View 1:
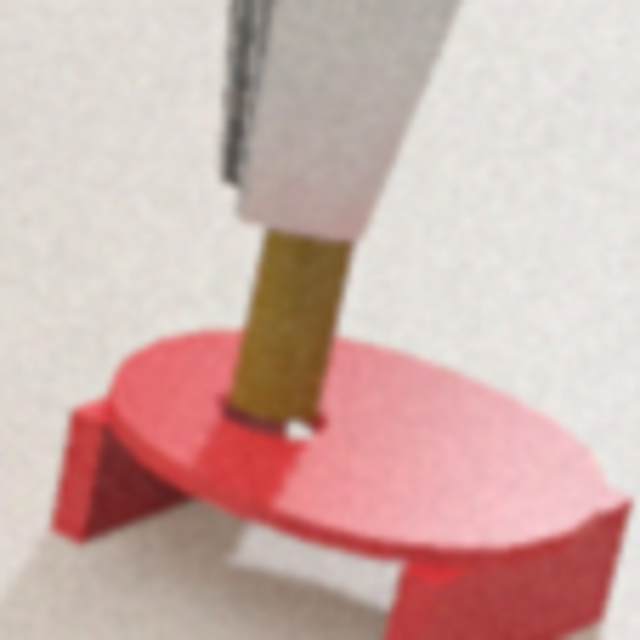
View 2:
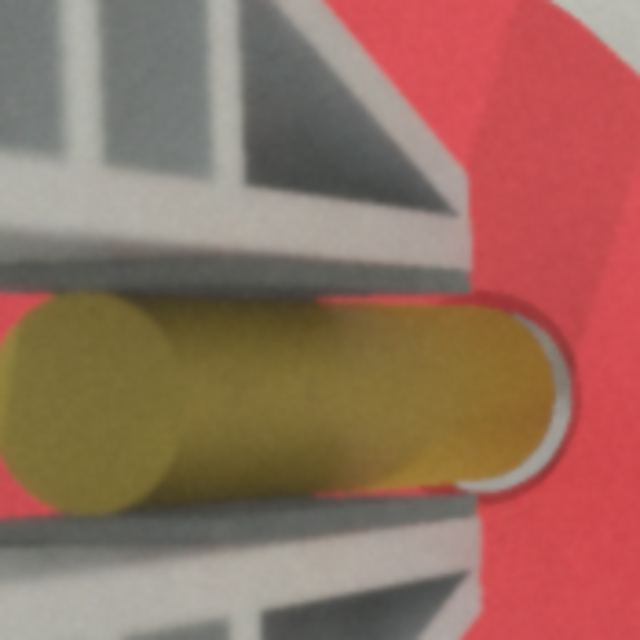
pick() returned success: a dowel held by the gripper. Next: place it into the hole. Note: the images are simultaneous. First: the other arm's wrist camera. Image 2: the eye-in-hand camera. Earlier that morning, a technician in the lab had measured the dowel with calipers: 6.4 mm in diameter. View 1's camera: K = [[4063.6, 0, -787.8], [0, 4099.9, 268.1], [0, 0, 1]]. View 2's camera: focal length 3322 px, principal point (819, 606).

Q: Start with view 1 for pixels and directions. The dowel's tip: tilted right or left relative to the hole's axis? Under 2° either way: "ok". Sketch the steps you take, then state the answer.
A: Tip at (272, 406)
10 mm back along its center line: (302, 272)
If it were straight, that would be at (299, 277)
The difference has a component of 2.0 px right
At about 14.61 px/mm, that's 2.0 / 14.61 = 0.1 mm
Its back end leans asin(0.1 / 10) = 1° that way, so its tip points left
So: ok

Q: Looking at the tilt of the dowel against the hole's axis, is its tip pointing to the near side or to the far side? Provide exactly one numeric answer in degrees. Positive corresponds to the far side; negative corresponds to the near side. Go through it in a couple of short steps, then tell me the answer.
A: If it were straight, the dowel would be seen about 66° from end-on
It's seen about 74° from end-on
Its back end leans 74 - 66 = 8° to the far side, so its tip points to the near side
So: -8

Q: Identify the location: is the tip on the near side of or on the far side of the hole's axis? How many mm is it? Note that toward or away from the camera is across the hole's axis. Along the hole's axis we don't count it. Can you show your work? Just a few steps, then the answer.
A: View 1: tip at (272, 406), hole at (271, 412)
View 2: tip at (474, 393), hole at (479, 398)
Let g be the gap along the axis, d the offset away from view 1's camera, and s the offset to the right in view 1
s ≈ 0.0 mm
In view 1 it looks 0.5 mm out along the axis: 0.92 g + 0.4 d = 0.5
In view 2 it looks -0.1 mm across the axis (down is positive): 0.99 d + 0.12 s = -0.1
Solving: g = 0.6 mm, d = -0.1 mm
So: 0.1 mm to the near side
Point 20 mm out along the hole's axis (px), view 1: (324, 153)
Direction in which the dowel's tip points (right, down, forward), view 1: [-0.13, 0.95, 0.29]
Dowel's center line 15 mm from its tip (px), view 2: (295, 398)
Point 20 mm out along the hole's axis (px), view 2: (252, 326)
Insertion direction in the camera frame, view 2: [0.26, 0.05, 0.96]
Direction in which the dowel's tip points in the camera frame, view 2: [0.29, -0.07, 0.95]
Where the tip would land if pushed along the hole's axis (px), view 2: (480, 395)
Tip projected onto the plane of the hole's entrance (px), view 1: (271, 413)
